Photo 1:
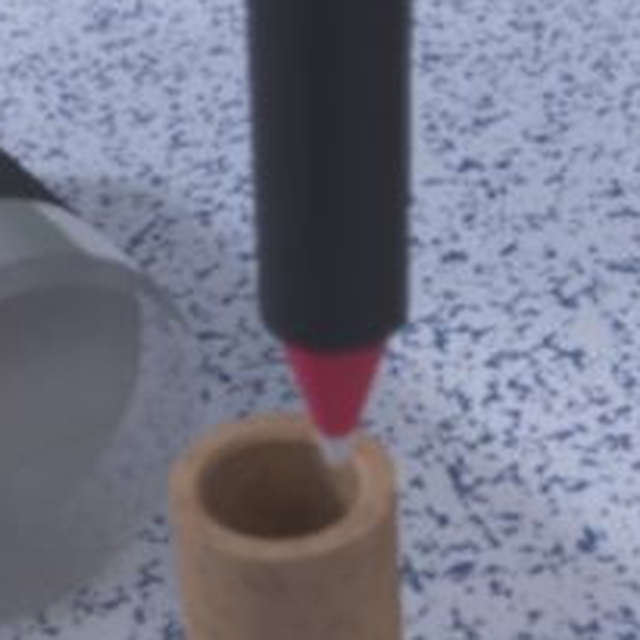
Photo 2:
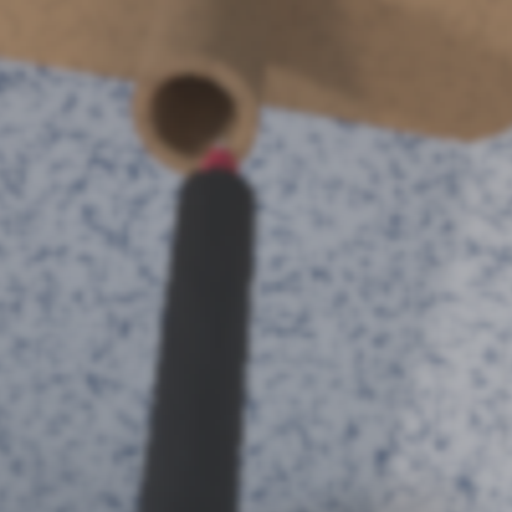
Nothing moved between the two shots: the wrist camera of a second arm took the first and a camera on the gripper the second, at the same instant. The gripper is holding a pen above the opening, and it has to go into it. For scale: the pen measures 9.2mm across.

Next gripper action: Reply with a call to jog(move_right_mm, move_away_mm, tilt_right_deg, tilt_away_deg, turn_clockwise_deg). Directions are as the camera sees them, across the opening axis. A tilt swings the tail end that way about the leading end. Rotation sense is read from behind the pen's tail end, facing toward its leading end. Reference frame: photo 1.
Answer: jog(-3.6, 1.2, -2, 3, 0)
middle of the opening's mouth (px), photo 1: [281, 482]
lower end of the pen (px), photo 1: [336, 462]
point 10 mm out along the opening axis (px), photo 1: [271, 358]
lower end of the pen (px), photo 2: [223, 143]
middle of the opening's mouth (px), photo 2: [195, 118]
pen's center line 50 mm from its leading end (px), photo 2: [197, 418]
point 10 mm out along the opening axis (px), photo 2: [187, 160]
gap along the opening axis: 2.3 mm
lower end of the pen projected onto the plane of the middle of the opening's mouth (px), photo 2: [224, 134]
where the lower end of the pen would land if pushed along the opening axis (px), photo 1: [338, 490]

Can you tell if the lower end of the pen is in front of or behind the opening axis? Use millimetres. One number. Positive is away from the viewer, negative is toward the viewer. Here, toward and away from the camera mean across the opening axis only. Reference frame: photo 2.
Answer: +0.9

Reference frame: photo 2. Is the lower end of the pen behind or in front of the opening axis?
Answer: behind

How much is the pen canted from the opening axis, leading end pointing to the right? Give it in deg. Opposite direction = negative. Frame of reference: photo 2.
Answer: -2.0
